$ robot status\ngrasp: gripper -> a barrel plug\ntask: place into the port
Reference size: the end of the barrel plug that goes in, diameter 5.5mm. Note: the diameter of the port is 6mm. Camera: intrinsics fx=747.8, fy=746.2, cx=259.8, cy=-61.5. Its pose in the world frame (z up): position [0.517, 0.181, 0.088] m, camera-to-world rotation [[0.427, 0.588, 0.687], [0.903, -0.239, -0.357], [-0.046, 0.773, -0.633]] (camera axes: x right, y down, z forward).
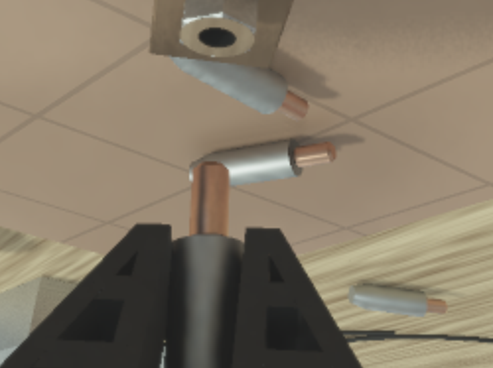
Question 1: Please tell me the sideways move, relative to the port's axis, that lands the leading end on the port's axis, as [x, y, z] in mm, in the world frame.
[-6.2, 2.6, 0.0]

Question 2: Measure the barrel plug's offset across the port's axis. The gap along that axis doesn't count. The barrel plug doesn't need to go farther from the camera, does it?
No, it doesn't.

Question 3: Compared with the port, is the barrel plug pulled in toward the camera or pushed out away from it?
Pushed out

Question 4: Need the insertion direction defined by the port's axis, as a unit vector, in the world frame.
[0.00, 0.00, -1.00]

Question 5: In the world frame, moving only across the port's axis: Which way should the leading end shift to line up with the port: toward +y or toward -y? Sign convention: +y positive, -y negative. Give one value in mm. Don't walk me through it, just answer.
2.6

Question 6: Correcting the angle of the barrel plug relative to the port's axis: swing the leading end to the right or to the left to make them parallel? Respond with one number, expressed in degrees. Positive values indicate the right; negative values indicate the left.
2.7

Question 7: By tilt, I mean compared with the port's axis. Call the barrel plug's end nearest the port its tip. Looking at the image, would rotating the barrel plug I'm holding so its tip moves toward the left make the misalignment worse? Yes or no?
Yes

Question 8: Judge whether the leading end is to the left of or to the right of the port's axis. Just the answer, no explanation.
right

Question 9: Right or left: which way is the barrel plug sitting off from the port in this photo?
right

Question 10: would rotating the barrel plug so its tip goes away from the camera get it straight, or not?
yes

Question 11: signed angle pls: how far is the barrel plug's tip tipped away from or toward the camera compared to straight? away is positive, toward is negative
-3.3°

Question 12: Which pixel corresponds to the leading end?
[211, 165]

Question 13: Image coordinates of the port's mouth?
[217, 37]

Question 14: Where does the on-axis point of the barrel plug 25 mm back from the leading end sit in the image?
[203, 359]

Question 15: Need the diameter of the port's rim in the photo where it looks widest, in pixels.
38 px

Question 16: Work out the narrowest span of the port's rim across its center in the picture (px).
20 px

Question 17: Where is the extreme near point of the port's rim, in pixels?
[218, 27]

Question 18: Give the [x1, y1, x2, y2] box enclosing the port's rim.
[198, 27, 236, 47]

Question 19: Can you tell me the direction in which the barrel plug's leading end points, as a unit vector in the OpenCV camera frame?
[0.00, -0.81, 0.59]

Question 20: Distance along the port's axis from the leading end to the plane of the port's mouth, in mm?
17.8 mm

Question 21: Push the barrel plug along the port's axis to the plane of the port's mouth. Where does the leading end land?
[221, 59]

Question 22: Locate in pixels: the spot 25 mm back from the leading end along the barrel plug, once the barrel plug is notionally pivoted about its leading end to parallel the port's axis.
[194, 357]

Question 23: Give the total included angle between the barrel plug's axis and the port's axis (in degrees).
4.3 degrees
